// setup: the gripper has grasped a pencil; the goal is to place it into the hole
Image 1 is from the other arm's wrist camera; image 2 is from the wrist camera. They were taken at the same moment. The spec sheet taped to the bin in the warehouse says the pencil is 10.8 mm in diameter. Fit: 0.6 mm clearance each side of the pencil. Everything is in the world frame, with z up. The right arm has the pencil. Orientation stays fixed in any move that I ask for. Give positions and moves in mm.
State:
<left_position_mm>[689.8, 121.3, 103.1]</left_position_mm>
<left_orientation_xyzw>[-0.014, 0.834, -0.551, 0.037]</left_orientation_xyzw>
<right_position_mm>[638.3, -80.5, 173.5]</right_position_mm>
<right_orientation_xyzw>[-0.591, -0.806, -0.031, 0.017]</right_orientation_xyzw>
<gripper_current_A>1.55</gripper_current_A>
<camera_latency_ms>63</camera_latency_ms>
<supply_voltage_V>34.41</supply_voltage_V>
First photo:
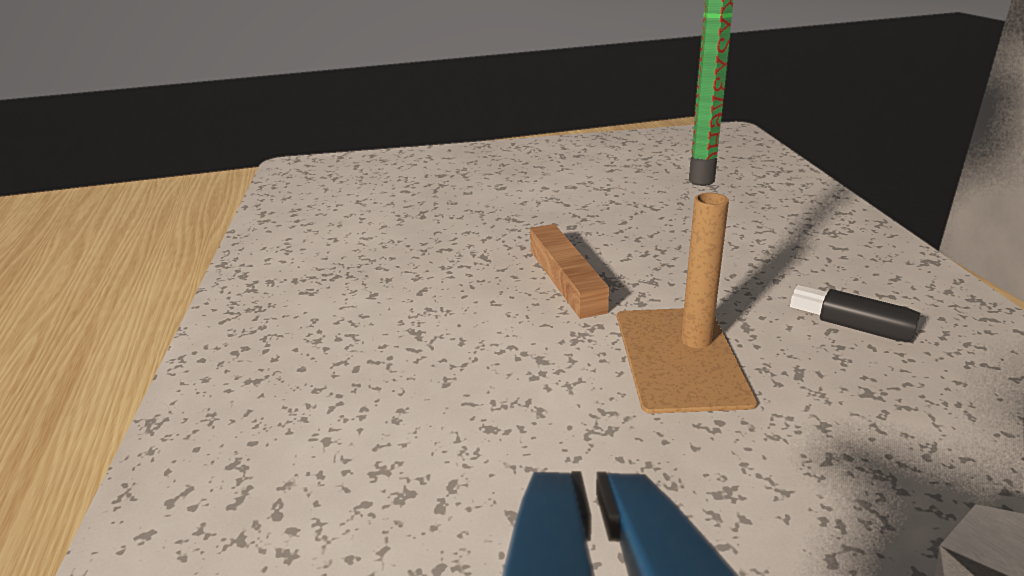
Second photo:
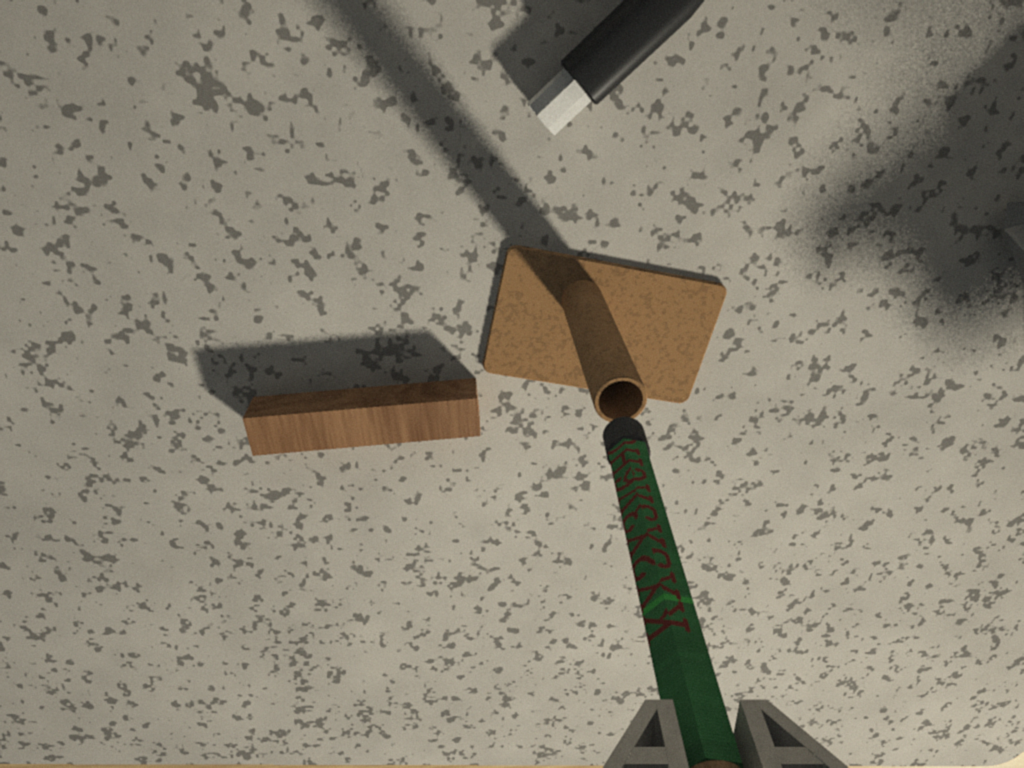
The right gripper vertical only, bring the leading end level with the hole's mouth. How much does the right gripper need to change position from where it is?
[0.0, 0.0, -7.8]
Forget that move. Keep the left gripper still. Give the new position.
[689.8, 121.3, 103.1]
